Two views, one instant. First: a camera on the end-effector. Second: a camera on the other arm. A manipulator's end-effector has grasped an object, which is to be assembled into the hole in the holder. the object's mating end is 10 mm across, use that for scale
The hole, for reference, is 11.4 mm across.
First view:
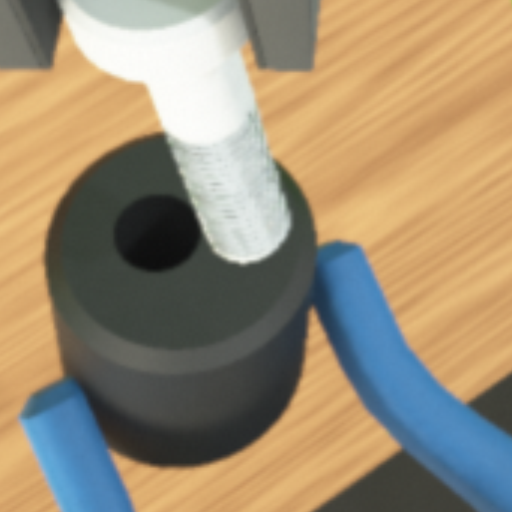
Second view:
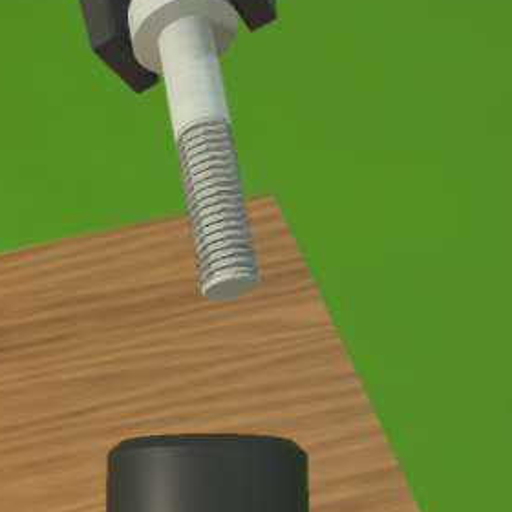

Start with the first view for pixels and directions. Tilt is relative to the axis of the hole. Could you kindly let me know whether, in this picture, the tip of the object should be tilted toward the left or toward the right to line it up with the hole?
The tip should be tilted toward the left.
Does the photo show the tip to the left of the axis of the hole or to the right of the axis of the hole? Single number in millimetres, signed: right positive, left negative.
11.0
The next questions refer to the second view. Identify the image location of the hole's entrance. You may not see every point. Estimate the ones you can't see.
[189, 444]
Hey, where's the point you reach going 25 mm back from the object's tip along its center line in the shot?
[206, 154]
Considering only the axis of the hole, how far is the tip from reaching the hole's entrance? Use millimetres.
24.5 mm
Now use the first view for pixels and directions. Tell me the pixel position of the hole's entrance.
[157, 232]
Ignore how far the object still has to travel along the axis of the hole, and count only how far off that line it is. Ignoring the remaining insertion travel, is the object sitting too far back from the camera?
No.
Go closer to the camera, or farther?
Farther.
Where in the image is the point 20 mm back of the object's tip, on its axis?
[219, 141]
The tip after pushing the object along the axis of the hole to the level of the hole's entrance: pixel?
[244, 310]
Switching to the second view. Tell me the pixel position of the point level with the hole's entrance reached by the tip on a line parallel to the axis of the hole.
[232, 435]
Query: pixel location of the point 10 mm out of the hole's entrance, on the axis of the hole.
[189, 390]
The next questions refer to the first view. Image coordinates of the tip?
[248, 224]
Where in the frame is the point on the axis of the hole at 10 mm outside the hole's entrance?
[155, 197]
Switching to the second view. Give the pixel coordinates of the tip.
[231, 288]
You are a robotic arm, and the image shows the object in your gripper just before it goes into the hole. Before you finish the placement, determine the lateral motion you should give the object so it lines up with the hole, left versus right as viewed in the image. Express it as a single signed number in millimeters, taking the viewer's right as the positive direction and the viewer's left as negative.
-7.3 mm
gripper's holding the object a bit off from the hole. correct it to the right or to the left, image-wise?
to the left
